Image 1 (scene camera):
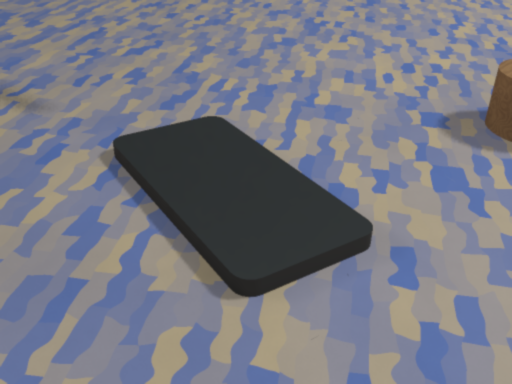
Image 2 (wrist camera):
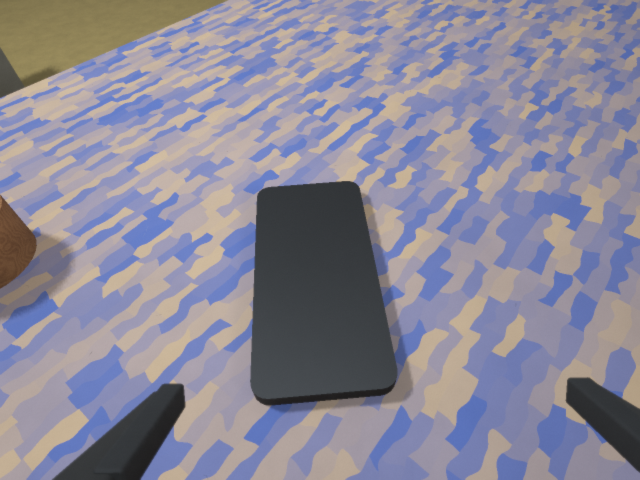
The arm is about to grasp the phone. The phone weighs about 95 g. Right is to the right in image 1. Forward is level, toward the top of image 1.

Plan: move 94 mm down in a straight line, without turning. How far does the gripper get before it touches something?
All the way
